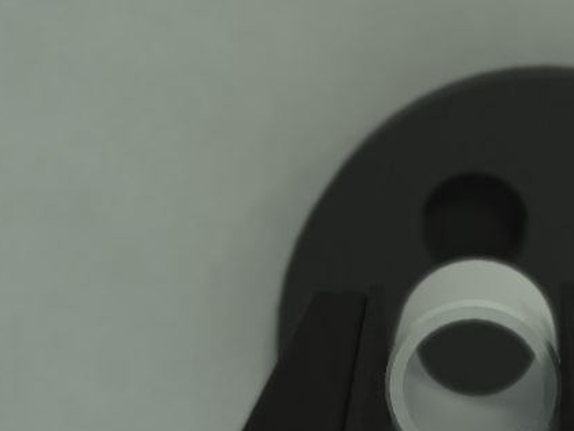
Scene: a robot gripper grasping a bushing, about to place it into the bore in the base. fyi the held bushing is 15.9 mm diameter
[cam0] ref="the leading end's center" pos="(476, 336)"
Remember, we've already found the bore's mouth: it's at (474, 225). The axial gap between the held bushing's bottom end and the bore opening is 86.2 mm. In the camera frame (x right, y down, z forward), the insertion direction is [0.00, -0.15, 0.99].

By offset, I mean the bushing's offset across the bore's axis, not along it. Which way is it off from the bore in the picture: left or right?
Right
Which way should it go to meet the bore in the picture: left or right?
Left
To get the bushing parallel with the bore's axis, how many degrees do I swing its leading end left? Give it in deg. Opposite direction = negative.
0
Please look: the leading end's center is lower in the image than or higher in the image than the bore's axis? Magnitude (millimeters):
Higher, 7.5 mm
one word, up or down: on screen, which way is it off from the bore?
up
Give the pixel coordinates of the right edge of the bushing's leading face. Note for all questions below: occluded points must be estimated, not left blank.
(554, 336)
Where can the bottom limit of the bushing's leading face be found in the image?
(476, 411)
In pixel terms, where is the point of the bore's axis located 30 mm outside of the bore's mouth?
(471, 270)
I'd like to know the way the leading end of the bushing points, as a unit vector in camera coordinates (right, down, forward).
[0.00, -0.12, 0.99]
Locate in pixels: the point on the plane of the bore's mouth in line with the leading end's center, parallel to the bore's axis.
(483, 181)
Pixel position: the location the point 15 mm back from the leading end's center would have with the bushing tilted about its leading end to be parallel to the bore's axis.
(474, 385)
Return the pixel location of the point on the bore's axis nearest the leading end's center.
(462, 407)
